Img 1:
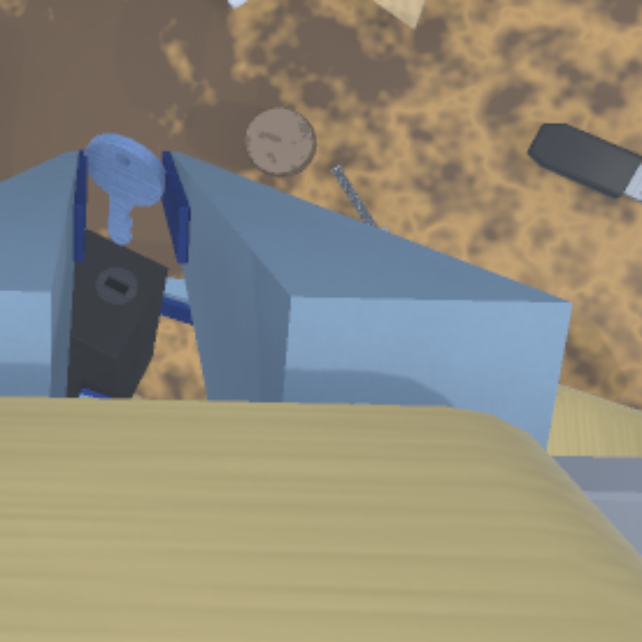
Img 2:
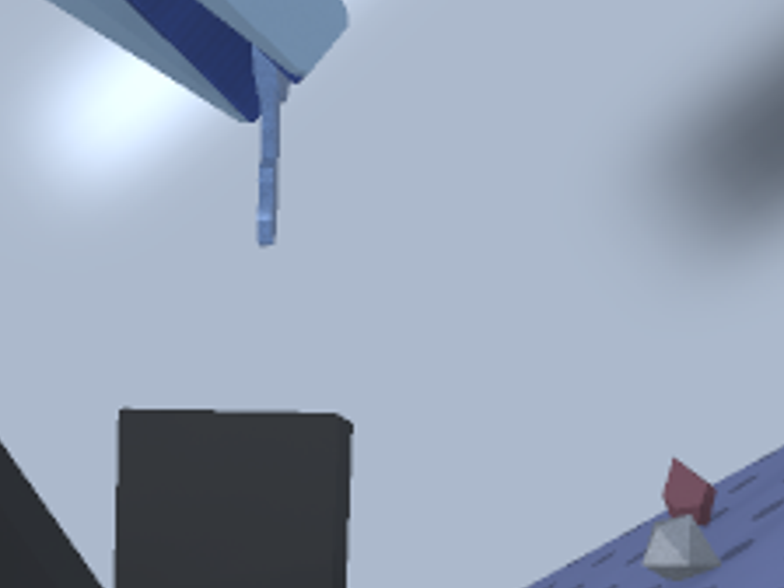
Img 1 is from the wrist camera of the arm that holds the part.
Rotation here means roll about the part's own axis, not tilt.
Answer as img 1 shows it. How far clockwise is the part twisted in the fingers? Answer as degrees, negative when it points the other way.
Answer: 28

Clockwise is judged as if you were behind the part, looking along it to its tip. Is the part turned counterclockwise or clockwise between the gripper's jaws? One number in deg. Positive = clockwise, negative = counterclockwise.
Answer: 28

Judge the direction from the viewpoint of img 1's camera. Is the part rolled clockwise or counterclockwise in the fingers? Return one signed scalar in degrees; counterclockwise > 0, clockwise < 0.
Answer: -28
